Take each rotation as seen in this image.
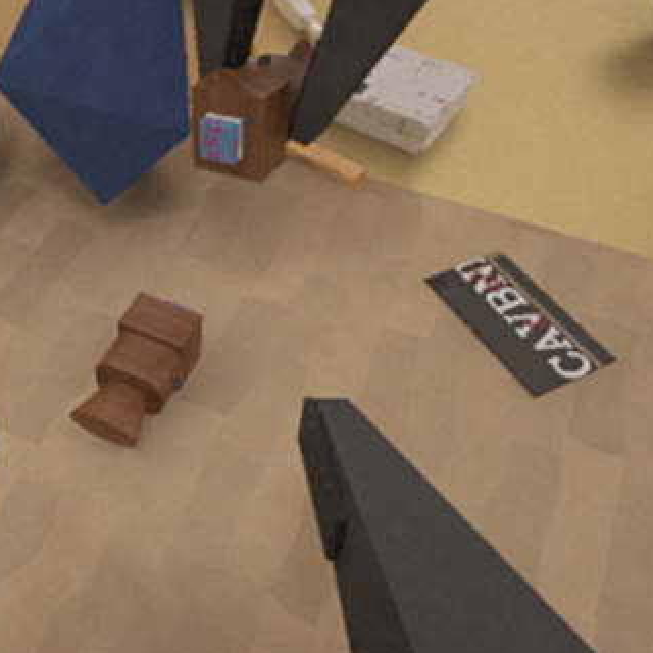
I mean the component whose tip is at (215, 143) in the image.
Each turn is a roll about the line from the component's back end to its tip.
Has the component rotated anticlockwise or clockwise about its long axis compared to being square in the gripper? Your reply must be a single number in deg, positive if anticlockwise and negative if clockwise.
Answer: 16

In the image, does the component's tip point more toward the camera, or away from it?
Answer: toward
